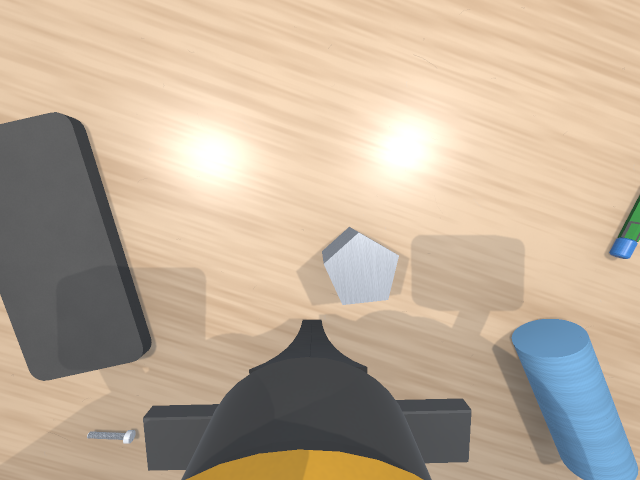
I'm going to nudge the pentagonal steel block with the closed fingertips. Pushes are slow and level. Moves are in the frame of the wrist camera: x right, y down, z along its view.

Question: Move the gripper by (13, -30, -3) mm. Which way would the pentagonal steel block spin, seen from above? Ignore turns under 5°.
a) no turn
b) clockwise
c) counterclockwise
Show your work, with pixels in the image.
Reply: The push goes from (312, 326) to (334, 276).
In the image, it goes mostly up.
The center of mass is at (356, 263).
The push's line passes left of the center of mass.
Pushing up, left of the center of mass, turns it clockwise.
Answer: b

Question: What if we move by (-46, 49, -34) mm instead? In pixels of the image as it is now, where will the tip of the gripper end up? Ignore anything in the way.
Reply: (210, 456)

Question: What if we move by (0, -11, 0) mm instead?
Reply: (312, 307)
